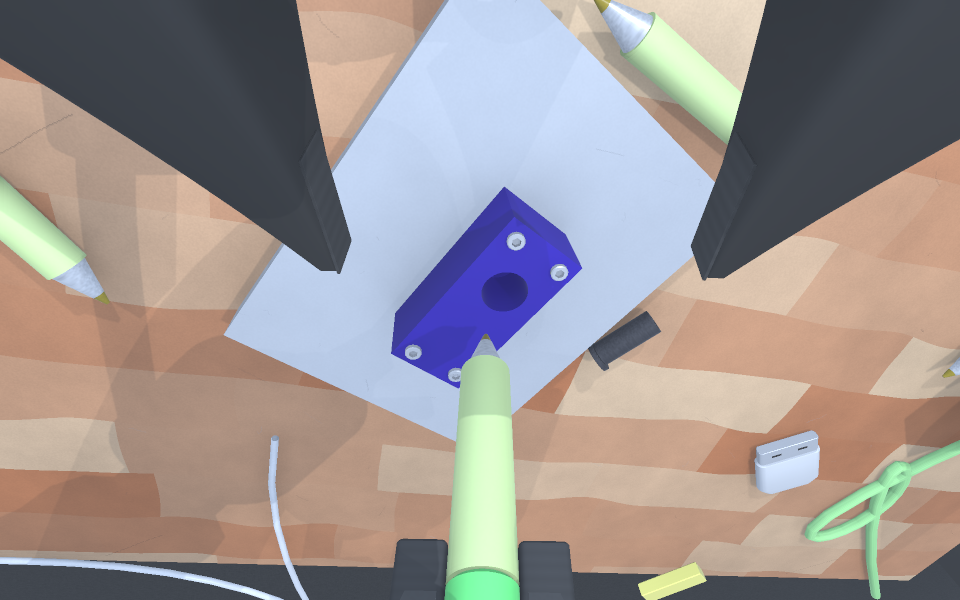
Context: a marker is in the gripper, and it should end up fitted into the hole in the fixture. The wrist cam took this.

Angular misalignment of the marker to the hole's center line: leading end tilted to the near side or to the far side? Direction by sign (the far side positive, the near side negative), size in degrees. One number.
1
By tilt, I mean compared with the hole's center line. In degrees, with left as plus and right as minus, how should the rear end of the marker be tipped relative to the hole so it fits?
-6°
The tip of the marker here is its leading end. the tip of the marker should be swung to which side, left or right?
left
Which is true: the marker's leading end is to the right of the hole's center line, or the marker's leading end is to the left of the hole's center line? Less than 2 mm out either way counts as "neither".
left
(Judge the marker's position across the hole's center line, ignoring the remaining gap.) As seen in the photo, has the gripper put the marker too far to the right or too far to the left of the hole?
It has put it too far to the left.
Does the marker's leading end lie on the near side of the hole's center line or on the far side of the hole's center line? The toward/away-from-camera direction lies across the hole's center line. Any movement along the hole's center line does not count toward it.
far side
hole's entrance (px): (504, 292)
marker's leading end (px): (485, 335)
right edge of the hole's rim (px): (528, 288)
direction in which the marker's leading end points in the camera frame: [0.00, -0.57, 0.82]
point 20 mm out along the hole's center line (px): (513, 330)
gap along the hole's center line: 7.3 mm
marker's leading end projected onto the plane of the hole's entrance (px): (483, 321)
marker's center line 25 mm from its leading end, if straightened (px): (494, 390)
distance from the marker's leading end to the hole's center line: 13.5 mm
